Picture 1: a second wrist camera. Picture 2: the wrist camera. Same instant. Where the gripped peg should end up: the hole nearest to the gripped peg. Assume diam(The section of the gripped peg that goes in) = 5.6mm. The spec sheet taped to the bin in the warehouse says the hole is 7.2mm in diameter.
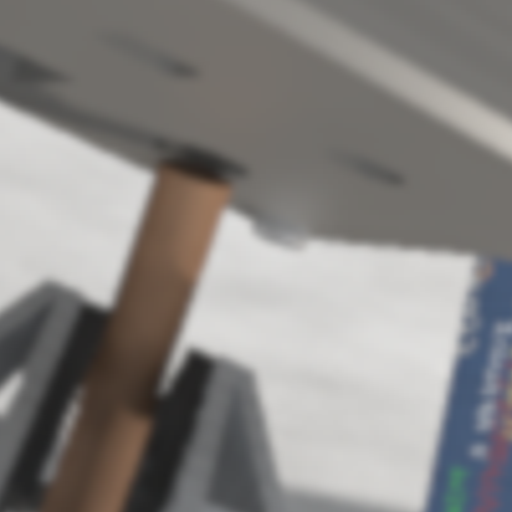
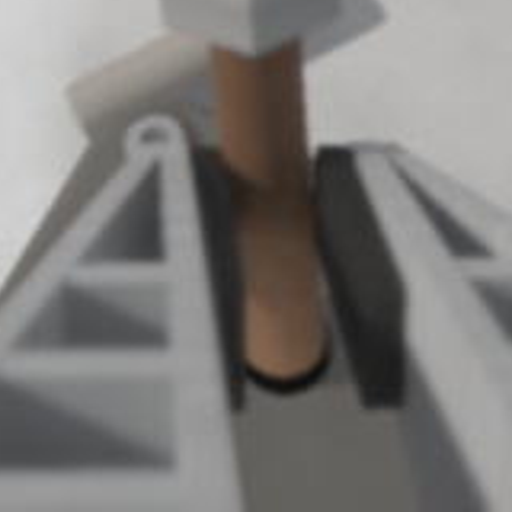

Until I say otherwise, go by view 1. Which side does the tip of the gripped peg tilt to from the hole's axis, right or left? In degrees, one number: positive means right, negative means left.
0
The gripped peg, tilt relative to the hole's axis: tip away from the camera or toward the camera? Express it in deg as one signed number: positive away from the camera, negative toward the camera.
-22
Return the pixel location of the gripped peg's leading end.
[196, 172]
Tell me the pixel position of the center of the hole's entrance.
[201, 157]
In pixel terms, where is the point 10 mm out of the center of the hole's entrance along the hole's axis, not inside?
[157, 289]
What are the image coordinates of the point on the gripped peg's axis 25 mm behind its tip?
[89, 486]
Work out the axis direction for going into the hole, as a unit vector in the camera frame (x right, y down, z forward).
[0.29, -0.95, 0.14]
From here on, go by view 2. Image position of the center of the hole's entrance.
[282, 341]
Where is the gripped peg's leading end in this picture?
[283, 340]
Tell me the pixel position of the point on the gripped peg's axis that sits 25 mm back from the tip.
[256, 58]
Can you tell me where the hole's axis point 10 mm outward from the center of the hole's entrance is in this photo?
[279, 292]
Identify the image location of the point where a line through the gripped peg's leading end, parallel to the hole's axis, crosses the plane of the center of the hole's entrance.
[283, 345]
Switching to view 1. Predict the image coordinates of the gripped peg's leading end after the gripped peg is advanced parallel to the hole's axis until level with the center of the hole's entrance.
[201, 157]
